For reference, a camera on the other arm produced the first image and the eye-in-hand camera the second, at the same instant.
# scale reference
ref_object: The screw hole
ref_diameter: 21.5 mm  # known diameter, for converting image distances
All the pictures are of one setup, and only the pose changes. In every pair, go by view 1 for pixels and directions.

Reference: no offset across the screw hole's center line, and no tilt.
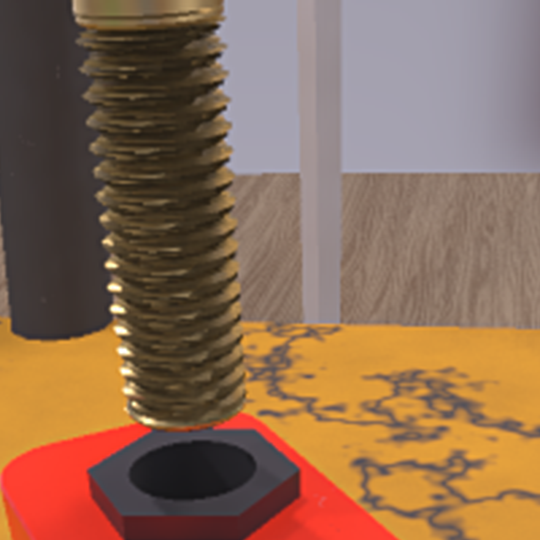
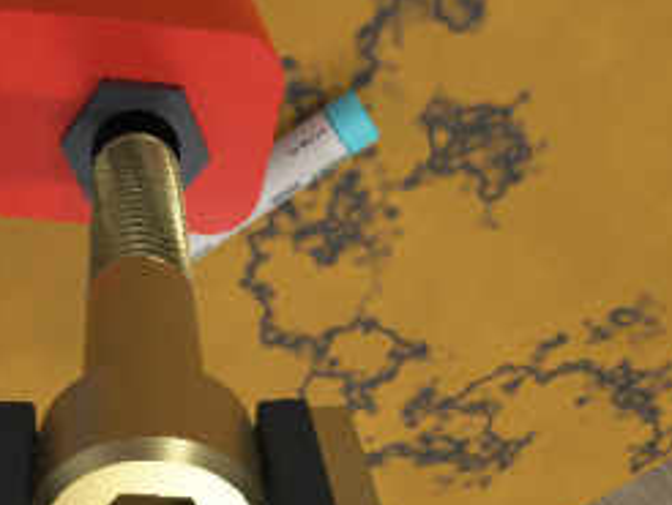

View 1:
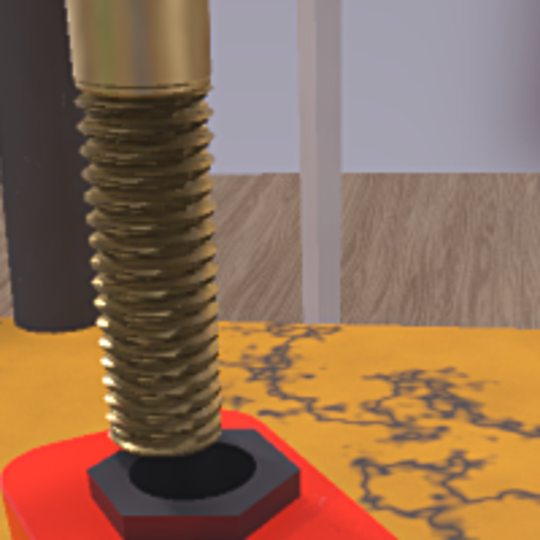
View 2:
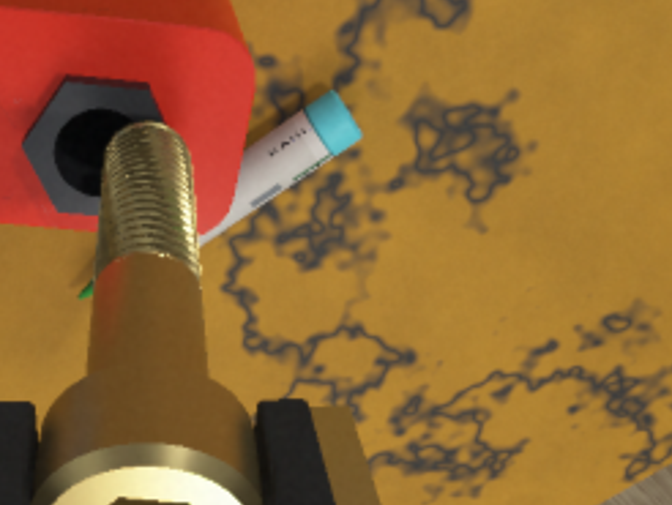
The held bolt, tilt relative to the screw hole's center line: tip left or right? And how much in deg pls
2° left

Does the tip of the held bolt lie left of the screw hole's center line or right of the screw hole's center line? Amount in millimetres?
4 mm left

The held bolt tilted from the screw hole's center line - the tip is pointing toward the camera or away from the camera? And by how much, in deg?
0°

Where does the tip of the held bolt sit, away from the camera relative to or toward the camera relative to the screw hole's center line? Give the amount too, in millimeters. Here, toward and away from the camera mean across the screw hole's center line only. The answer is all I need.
10 mm away

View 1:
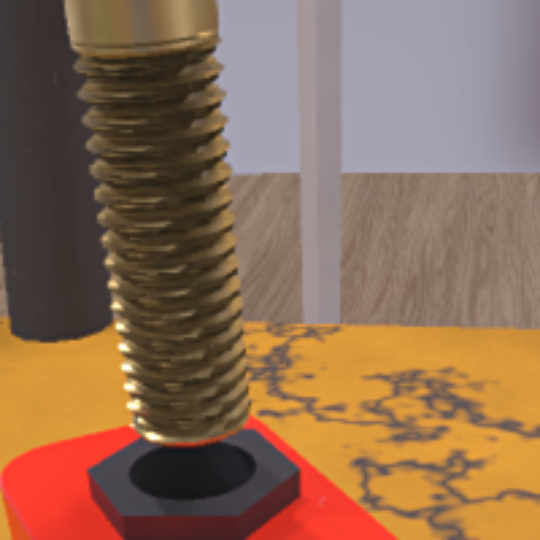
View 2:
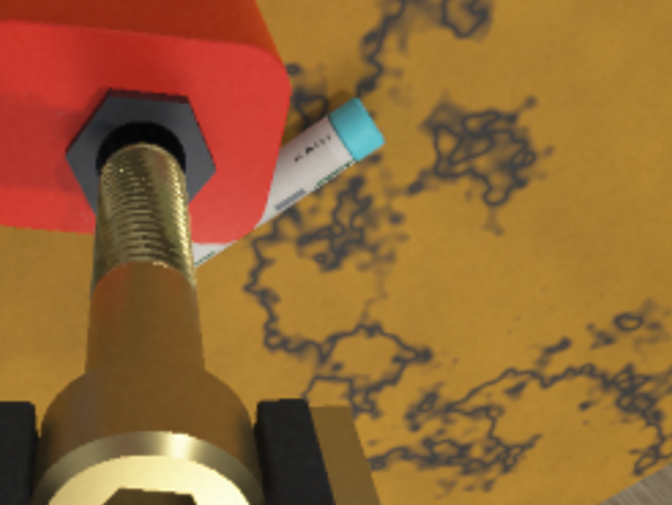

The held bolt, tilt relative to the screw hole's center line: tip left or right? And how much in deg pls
1° right

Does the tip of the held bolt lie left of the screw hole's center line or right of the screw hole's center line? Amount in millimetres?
1 mm right

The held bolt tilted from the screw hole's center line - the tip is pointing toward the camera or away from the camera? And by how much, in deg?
2° away

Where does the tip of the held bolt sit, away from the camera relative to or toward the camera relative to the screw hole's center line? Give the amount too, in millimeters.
0 mm

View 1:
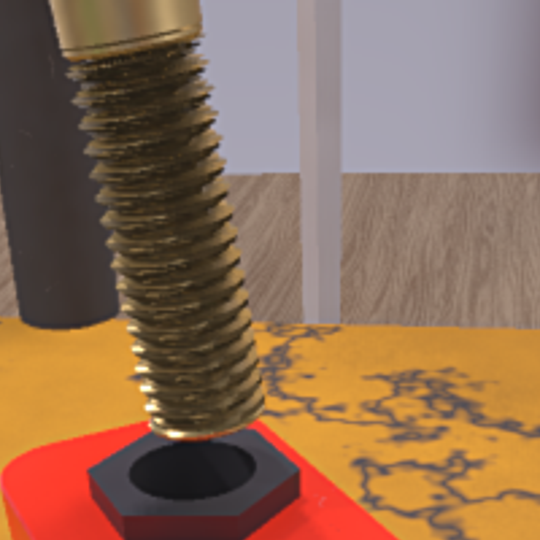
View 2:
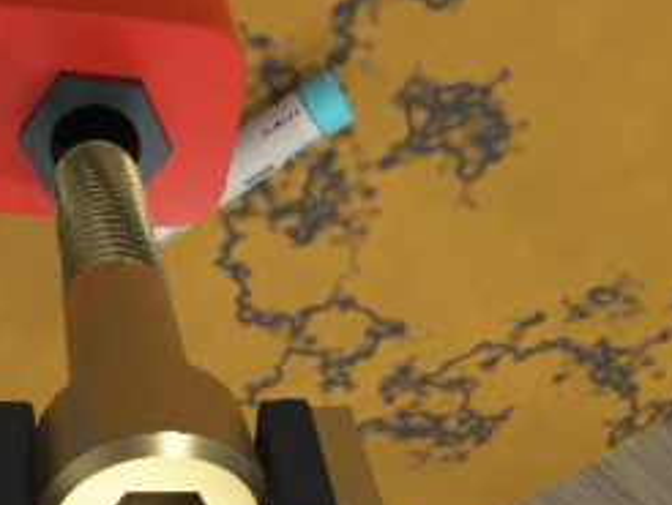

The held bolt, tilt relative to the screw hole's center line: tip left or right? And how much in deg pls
6° right

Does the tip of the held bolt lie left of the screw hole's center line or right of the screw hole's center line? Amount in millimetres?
3 mm right

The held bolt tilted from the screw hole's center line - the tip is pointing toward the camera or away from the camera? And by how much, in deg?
3° toward

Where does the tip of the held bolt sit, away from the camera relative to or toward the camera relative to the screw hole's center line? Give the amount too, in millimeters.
2 mm away

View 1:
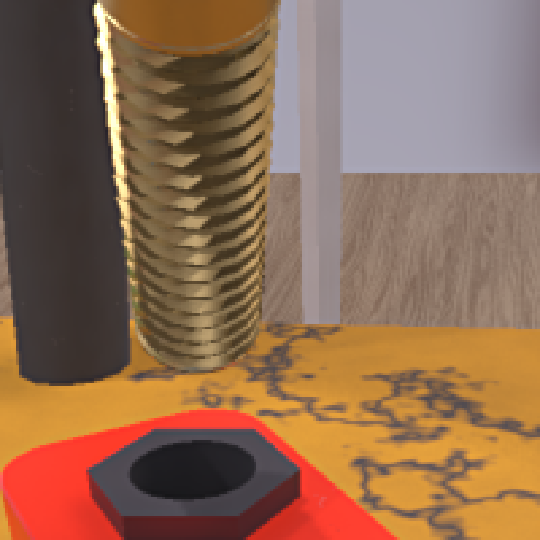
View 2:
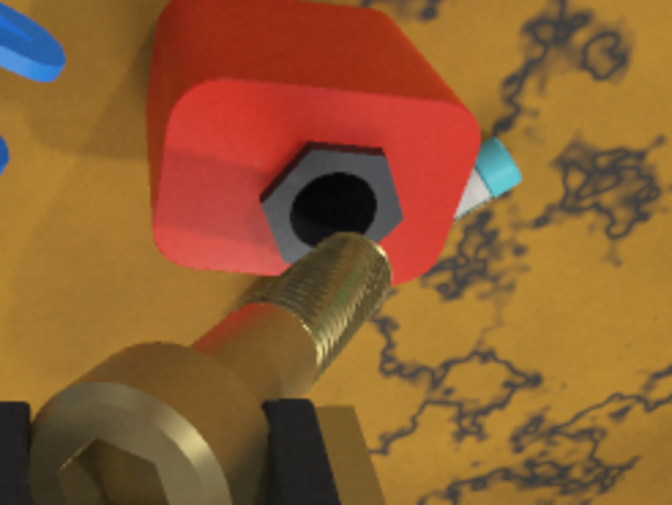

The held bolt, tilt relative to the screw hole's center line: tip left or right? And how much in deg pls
2° left

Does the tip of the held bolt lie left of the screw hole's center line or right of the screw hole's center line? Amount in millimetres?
3 mm right

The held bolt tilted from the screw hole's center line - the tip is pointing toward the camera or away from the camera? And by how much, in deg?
32° away

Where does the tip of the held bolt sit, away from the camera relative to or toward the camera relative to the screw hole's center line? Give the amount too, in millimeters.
1 mm away
